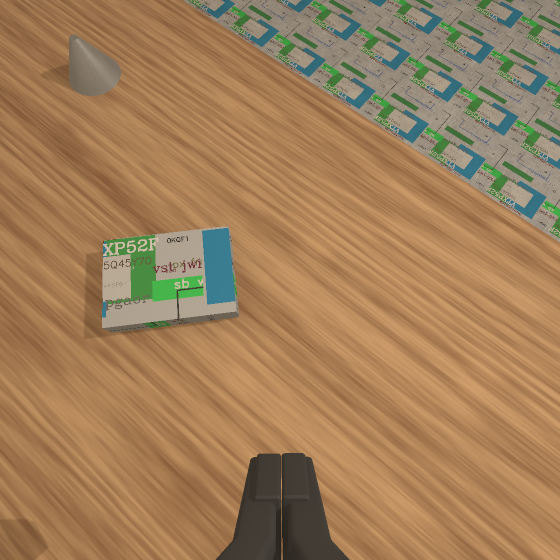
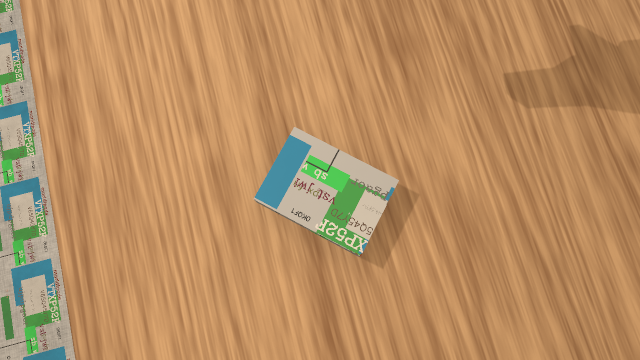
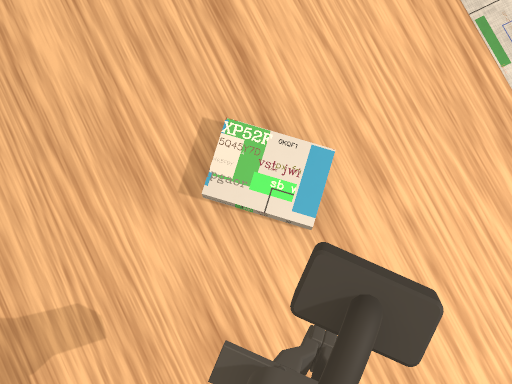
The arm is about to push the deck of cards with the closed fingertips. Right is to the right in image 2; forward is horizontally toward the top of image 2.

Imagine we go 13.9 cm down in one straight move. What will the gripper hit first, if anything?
The table
